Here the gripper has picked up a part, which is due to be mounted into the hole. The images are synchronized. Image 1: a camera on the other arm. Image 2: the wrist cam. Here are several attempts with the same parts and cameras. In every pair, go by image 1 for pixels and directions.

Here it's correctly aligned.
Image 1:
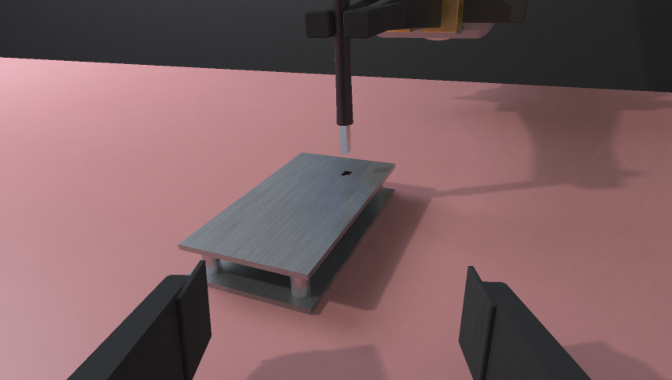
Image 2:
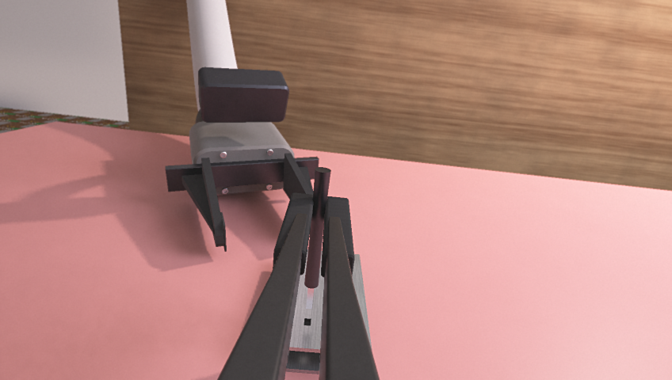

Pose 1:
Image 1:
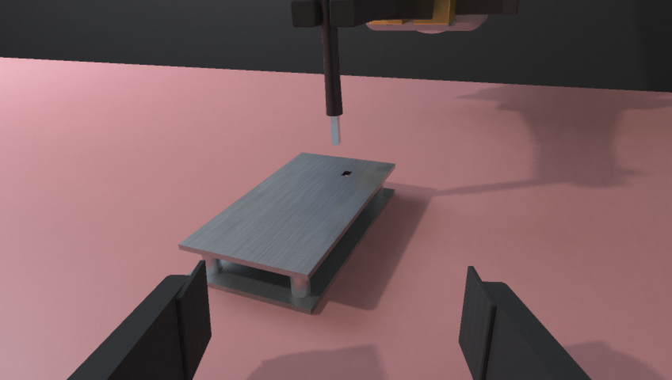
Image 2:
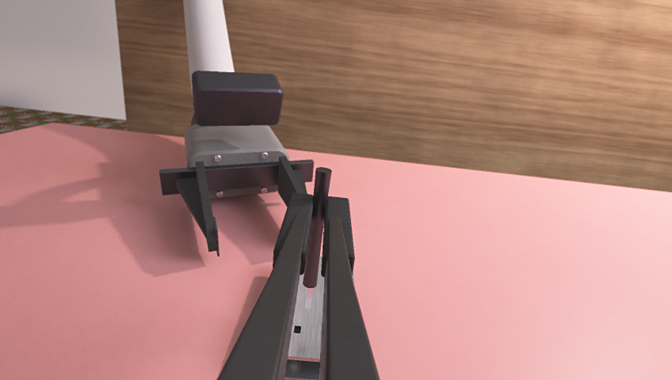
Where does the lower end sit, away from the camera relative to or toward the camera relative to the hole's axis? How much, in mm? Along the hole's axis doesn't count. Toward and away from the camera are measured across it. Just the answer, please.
0 mm
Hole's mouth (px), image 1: [346, 173]
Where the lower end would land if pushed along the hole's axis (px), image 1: [337, 173]
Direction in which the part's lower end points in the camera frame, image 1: [0.06, 0.90, 0.43]
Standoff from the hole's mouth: 11 mm

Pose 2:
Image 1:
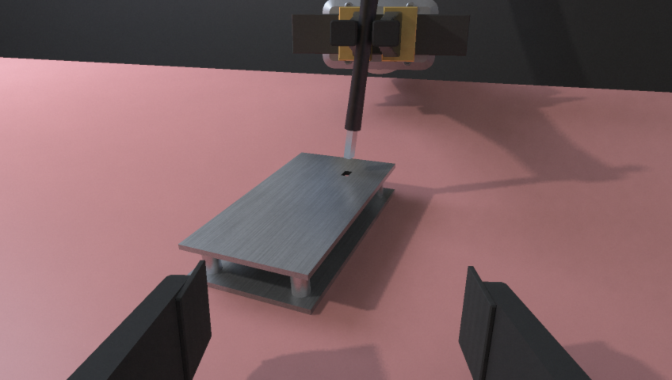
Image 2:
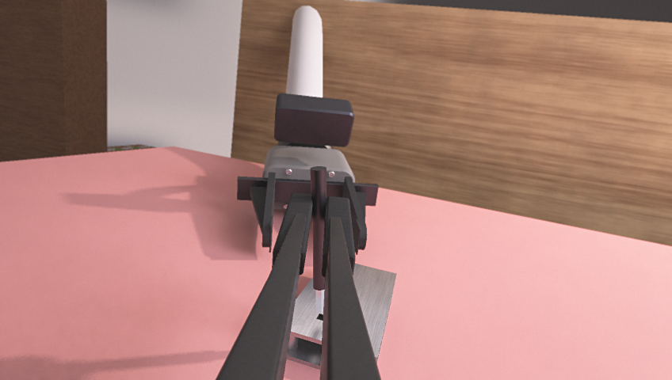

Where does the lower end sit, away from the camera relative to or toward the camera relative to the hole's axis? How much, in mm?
3 mm away
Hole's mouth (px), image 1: [346, 173]
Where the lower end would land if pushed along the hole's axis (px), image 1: [349, 170]
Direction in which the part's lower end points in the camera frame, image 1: [-0.11, 0.91, 0.39]
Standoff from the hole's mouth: 5 mm
